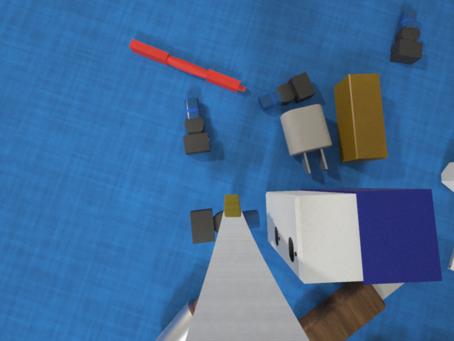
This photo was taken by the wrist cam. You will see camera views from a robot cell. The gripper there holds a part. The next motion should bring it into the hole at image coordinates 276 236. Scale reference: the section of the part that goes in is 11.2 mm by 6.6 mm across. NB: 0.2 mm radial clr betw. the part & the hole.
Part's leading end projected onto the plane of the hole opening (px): [275, 217]
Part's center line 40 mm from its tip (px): [193, 226]
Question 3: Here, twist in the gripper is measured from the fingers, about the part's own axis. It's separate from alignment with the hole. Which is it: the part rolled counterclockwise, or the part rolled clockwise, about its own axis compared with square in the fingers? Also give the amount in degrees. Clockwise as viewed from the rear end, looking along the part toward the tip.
Counterclockwise, 16.7°
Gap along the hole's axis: 10.6 mm
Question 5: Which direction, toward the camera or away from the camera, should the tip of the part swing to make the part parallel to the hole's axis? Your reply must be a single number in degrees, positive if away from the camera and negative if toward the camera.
-2.2
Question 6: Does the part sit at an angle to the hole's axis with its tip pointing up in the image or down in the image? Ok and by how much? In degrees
Up, 4.8°
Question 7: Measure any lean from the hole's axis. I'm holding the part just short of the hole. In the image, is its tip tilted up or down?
Up
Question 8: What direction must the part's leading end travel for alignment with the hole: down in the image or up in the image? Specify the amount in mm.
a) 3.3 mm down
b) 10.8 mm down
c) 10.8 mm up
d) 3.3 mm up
b
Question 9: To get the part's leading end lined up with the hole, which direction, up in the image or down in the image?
Down
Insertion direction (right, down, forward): [1.00, -0.03, 0.03]
